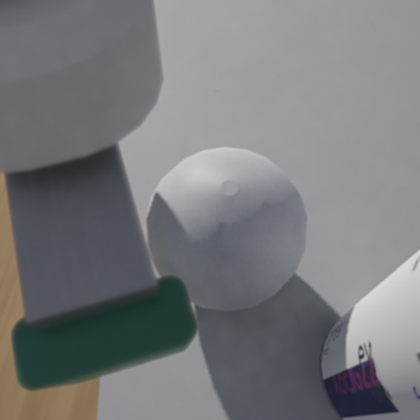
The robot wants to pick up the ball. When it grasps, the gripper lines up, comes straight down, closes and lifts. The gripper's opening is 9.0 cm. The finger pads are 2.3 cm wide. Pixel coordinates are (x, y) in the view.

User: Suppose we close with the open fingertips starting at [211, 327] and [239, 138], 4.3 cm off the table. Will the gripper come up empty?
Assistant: No.
